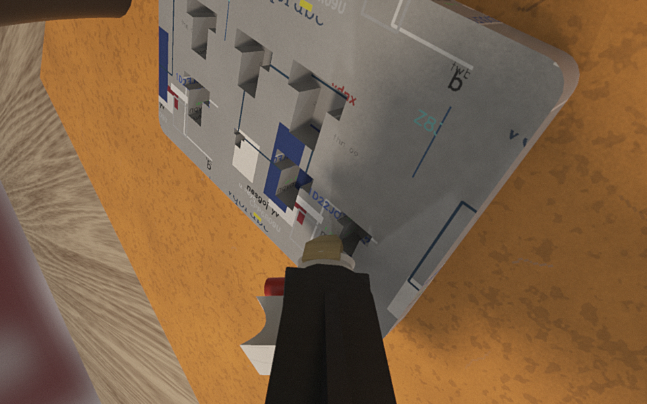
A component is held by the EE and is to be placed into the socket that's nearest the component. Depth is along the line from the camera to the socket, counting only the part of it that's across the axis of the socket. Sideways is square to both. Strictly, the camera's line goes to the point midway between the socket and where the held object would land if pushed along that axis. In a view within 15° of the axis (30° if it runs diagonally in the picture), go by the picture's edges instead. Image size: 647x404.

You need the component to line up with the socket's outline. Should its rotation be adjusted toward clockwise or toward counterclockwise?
It should be adjusted toward clockwise.
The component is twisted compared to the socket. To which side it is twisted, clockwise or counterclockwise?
Counterclockwise
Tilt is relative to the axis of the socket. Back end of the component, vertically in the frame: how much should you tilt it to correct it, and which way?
33°, up
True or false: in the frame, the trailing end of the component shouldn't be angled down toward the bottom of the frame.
True
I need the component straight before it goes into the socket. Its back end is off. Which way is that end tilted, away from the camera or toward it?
Toward the camera.
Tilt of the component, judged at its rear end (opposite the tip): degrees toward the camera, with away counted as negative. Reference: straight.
14°
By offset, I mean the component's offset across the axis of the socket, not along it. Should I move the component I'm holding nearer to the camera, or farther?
I should move it nearer.
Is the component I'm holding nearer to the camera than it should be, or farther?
It's farther than it should be.
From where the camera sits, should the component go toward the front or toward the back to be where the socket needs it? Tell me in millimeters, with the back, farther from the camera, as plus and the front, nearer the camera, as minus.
-7 mm
